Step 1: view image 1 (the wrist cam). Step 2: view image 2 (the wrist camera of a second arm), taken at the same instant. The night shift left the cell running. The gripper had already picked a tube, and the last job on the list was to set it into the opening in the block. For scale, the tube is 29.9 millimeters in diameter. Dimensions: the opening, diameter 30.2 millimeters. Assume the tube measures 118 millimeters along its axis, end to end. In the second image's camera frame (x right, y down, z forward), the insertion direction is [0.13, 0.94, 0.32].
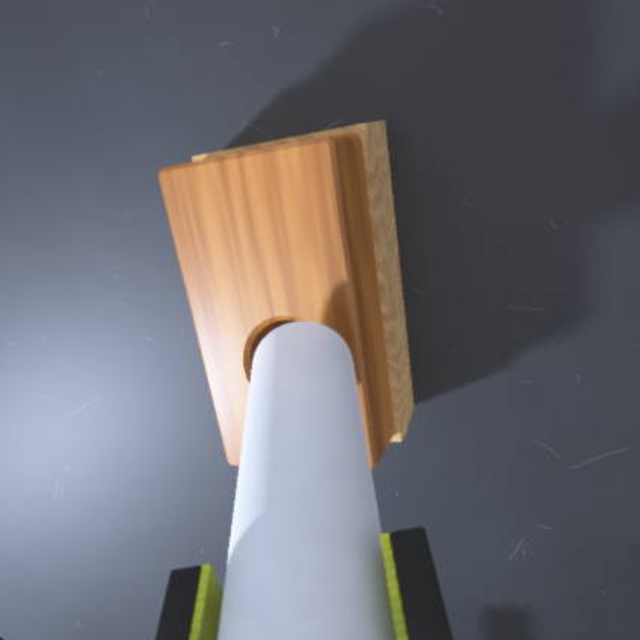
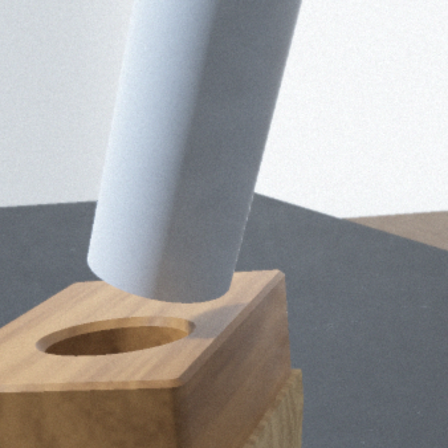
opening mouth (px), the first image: (290, 367)
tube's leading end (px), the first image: (302, 368)
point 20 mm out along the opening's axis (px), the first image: (265, 390)
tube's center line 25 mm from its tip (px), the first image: (303, 410)
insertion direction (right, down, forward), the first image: [0.36, -0.45, 0.82]
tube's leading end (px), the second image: (159, 270)
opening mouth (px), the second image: (115, 335)
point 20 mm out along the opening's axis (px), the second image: (104, 239)
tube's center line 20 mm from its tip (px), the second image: (179, 176)
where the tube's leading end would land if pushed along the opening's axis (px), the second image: (165, 328)
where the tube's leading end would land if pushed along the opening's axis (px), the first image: (317, 355)

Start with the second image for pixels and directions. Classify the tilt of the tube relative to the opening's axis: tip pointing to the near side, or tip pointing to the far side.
far side

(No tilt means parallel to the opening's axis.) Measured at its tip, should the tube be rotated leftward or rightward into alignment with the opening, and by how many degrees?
Rightward, 16°

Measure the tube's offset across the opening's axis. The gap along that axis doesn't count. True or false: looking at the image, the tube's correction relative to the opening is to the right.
False

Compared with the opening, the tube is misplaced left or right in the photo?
Right

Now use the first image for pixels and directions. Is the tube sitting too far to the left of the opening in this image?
No

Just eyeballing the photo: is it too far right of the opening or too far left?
It's too far right.
